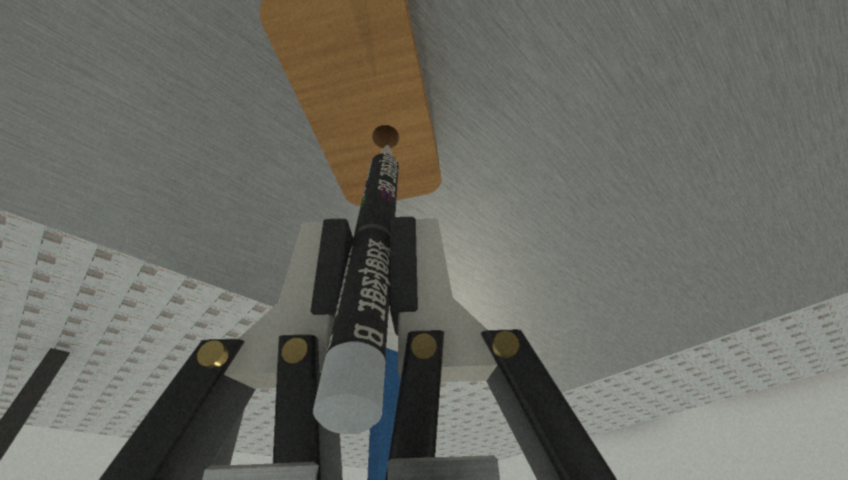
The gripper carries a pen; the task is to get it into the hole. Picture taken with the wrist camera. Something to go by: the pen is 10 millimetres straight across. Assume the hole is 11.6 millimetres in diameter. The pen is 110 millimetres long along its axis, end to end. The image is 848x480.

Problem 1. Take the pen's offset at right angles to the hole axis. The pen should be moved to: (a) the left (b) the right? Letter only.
a
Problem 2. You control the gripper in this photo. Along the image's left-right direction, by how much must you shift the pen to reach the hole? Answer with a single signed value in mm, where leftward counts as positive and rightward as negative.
+0.8 mm
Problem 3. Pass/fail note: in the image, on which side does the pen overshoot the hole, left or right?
Right
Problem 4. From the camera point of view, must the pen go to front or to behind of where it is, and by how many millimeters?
To behind, 3.9 mm
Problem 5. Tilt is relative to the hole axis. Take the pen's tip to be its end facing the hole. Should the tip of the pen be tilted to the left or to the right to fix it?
The tip should be tilted to the left.
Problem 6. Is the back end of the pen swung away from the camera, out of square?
No
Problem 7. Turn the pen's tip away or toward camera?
toward
